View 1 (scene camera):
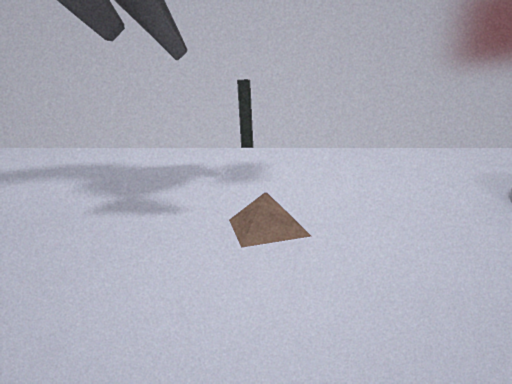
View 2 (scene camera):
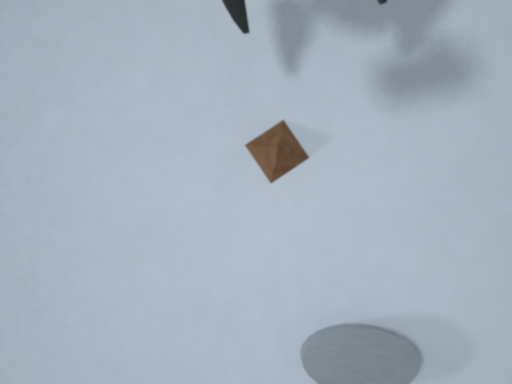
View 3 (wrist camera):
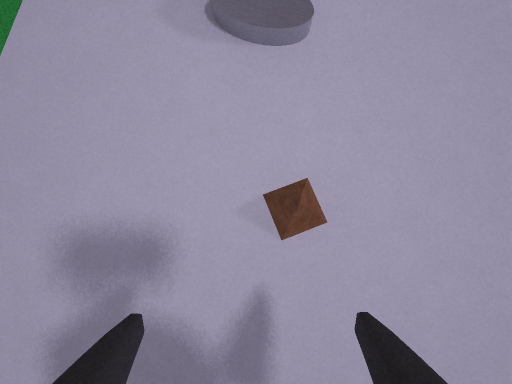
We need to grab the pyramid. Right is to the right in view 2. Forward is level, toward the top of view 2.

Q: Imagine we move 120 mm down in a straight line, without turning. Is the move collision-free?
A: No
